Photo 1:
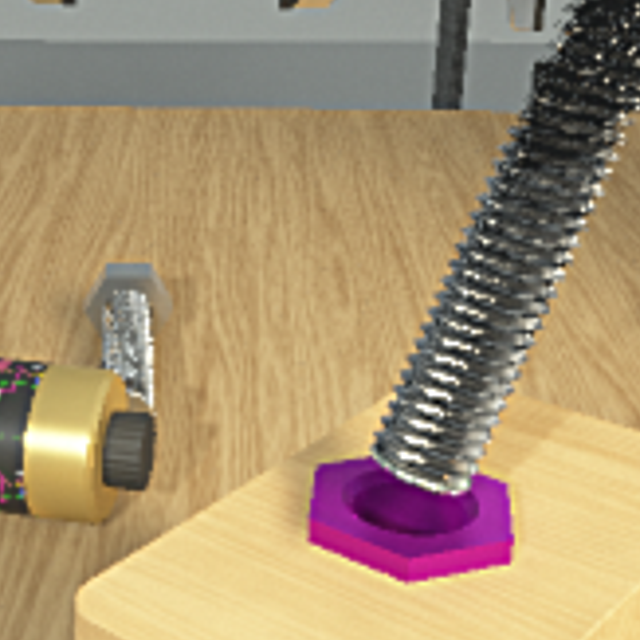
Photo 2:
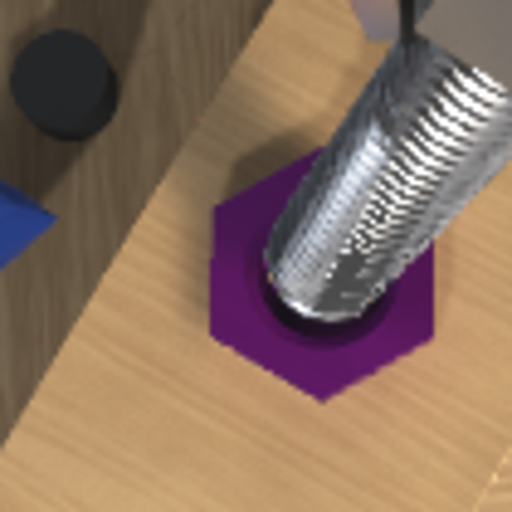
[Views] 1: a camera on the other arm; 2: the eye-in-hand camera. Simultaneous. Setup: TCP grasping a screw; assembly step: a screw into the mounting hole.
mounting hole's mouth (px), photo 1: (410,500)
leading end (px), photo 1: (417,470)
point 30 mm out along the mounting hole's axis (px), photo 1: (422,354)
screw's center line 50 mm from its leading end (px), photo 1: (526,223)
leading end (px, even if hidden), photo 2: (324,261)
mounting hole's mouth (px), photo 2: (322,271)
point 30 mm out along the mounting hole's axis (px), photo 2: (308,237)
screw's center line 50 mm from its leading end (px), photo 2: (422,139)
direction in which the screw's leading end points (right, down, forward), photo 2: [-0.30, 0.26, 0.92]
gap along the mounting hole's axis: 6.2 mm
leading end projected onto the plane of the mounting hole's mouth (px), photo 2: (327,268)
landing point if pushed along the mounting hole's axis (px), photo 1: (414,499)
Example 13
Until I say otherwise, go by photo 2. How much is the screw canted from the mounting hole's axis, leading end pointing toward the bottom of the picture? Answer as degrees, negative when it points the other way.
+9
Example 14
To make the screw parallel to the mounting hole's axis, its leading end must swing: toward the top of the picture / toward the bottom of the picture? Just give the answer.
up
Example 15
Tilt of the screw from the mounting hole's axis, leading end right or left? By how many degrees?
left, 18°
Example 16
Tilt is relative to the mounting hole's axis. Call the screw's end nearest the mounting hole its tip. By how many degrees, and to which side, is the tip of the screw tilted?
18° to the left
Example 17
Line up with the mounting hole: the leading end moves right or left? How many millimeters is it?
left, 0.8 mm
